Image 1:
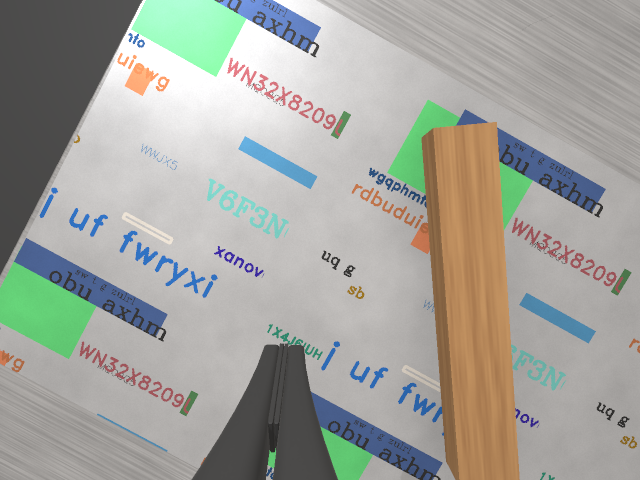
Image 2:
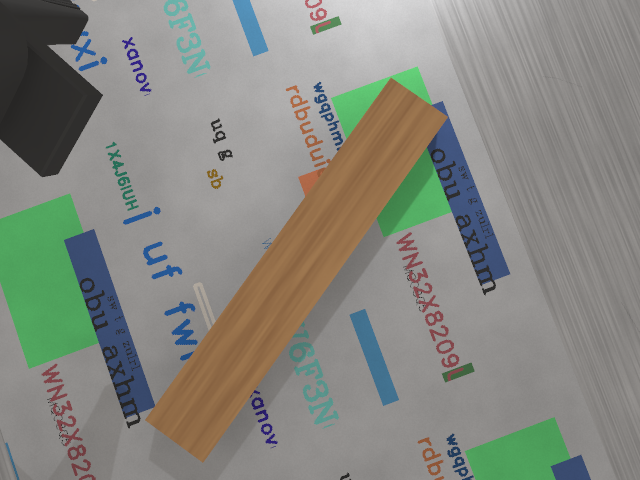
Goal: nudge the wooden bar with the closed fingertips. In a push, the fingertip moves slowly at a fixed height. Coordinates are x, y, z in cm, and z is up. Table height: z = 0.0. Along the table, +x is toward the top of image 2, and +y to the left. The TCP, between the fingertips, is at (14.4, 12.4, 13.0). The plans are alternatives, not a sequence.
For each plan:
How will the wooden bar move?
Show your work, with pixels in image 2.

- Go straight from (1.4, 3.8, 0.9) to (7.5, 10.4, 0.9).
Center of mass: (299, 266)
Path: (334, 369) to (209, 252)
Looking along the push, its line passes 2.7 cm left of the center of mass.
Pushing on the left turns it clockwise.
Answer: It slides, and turns clockwise by about 35° (seen from above).

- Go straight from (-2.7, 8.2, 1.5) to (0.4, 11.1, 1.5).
Center of mass: (299, 266)
Path: (248, 452) to (192, 390)
Looking along the push, its line passes 8.4 cm left of the center of mass.
Pushing on the left turns it clockwise.
Answer: It slides, and turns clockwise by about 15° (seen from above).

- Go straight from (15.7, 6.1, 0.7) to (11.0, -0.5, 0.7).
Center of mass: (299, 266)
Path: (292, 102) to (414, 188)
Looking along the push, its line passes 7.0 cm left of the center of mass.
Pushing on the left turns it clockwise.
Answer: It slides, and turns clockwise by about 25° (seen from above).

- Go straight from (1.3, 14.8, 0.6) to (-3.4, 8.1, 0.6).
Center of mass: (299, 266)
Path: (128, 369) to (252, 460)
Looking along the push, its line passes 9.7 cm right of the center of mass.
Pushing on the right turns it counterclockwise.
Answer: It slides, and turns counterclockwise by about 25° (seen from above).

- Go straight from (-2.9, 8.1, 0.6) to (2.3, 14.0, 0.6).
Center of mass: (299, 266)
Path: (253, 450) to (142, 350)
Looking along the push, its line passes 8.9 cm left of the center of mass.
Pushing on the left turns it clockwise.
Answer: It slides, and turns clockwise by about 30° (seen from above).

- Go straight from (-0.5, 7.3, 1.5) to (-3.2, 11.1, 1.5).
Center of mass: (299, 266)
Path: (267, 408) to (192, 462)
Looking along the push, its line passes 4.9 cm left of the center of mass.
The fingertip meets that side 71° from head-on, so it slides along it, and the force ends up near the center of mass.
Answer: It slides along with almost no turn.
